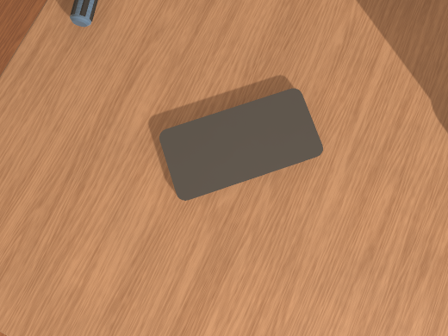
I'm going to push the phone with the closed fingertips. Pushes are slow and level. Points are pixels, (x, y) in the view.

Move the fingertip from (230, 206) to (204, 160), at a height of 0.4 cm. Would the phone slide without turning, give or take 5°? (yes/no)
no
